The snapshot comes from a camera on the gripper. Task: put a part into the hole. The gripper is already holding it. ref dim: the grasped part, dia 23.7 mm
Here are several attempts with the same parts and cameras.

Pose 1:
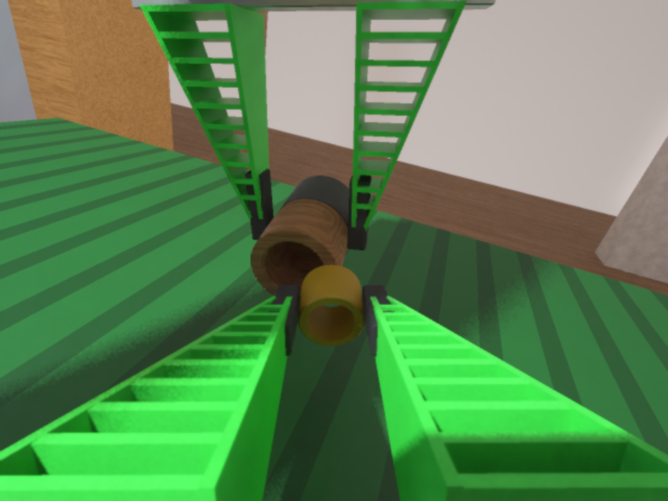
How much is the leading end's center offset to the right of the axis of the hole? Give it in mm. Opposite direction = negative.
17.2
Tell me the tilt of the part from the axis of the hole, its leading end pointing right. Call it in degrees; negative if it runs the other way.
-9
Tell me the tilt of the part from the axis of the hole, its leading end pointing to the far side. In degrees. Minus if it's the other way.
7

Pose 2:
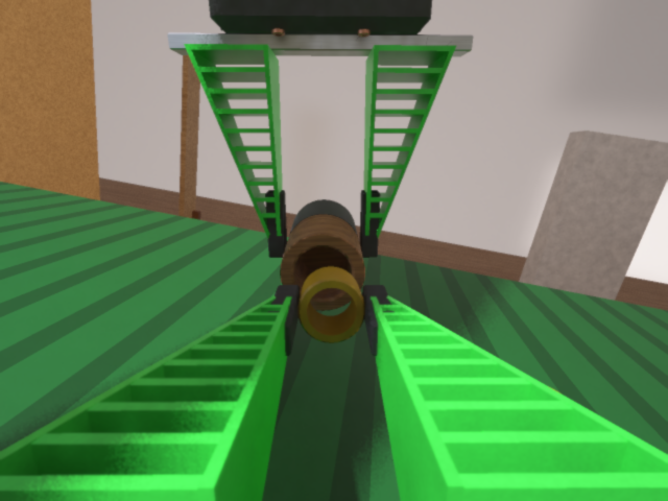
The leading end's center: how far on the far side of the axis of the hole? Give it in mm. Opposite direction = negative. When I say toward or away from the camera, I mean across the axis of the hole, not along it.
2.5
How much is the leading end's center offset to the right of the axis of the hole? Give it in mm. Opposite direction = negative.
3.4
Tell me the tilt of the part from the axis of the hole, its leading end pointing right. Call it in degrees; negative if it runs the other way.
-1
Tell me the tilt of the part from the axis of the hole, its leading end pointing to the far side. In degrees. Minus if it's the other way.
13

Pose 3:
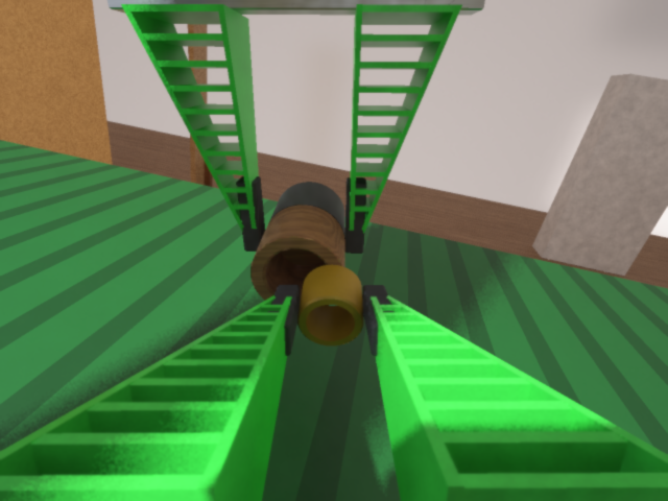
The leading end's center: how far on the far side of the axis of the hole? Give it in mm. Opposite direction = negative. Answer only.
3.3
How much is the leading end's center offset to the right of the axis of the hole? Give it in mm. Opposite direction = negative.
14.5
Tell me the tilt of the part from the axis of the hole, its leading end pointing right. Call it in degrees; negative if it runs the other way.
0
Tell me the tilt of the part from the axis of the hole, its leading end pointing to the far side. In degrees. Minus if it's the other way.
0

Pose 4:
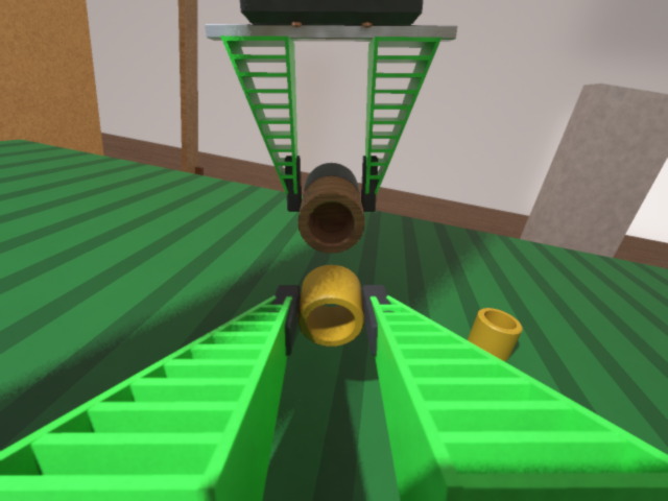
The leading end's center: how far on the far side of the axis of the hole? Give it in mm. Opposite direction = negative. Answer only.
0.0
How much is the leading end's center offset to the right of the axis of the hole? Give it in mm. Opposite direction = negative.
0.0
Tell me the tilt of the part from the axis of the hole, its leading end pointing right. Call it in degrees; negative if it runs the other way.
0
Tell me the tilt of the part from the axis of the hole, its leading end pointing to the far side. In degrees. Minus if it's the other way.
0

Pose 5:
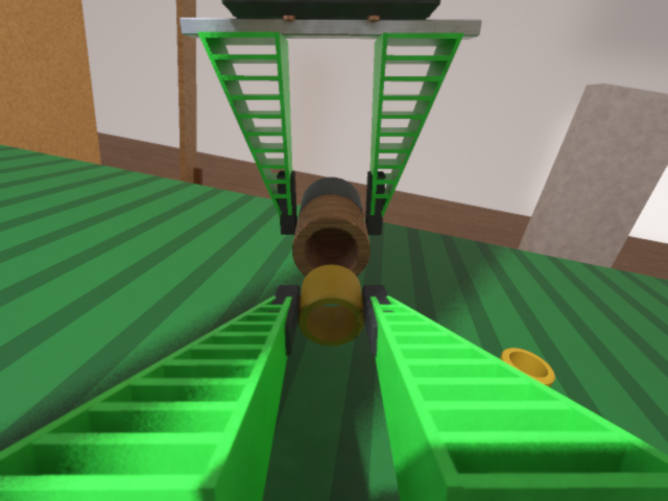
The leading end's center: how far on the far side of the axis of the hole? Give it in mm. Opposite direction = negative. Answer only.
0.0
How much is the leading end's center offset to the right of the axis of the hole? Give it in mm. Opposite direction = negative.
0.0
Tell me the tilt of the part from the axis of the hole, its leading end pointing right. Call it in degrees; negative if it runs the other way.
0
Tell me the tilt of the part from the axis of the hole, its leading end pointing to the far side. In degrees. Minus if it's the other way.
0
